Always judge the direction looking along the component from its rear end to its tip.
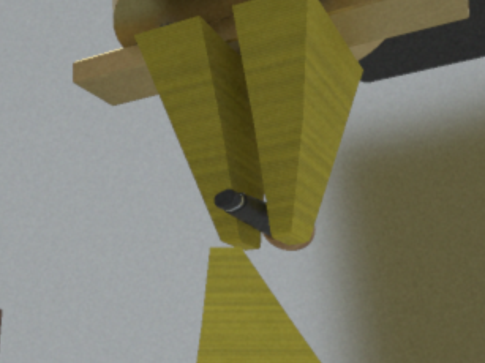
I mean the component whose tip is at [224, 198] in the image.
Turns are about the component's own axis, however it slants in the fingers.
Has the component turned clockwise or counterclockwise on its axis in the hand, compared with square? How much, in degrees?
18° clockwise
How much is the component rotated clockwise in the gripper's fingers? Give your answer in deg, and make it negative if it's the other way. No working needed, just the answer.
18
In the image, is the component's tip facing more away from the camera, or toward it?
toward
